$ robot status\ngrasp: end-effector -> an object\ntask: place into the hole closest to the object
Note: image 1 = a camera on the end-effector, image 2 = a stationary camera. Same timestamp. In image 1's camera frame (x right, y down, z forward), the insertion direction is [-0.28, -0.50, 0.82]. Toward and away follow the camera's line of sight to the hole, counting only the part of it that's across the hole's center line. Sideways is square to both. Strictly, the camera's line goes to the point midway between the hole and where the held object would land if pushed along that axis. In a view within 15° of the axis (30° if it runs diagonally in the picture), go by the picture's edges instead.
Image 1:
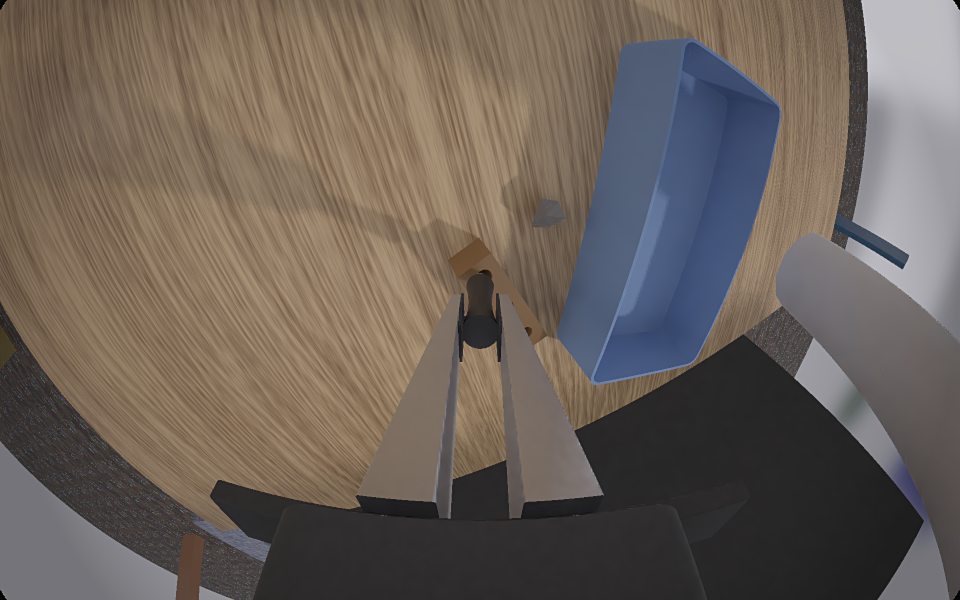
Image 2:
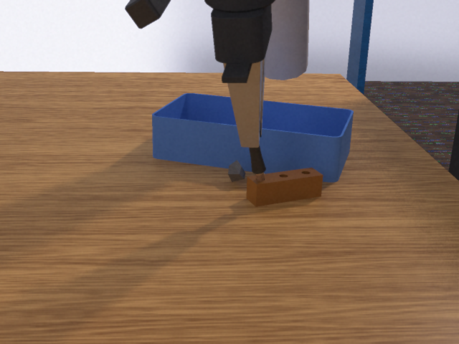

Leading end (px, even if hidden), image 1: [480, 279]
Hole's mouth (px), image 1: [484, 277]
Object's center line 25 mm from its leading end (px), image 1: [480, 295]
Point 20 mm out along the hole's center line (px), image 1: [495, 294]
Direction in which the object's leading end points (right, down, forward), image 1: [0.00, -0.37, 0.93]
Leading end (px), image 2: [260, 178]
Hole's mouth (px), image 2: [260, 178]
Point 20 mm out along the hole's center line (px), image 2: [261, 161]
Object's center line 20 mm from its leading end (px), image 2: [257, 163]
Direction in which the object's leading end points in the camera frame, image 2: [0.19, 0.80, 0.57]
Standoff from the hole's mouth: 1 mm
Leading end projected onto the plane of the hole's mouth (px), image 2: [260, 180]
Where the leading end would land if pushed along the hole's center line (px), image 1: [479, 278]
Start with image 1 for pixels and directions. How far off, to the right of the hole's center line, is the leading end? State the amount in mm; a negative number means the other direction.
-3
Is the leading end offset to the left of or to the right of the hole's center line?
Left
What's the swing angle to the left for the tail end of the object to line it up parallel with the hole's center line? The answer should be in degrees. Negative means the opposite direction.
-9
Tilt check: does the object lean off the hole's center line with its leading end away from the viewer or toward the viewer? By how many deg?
17° away
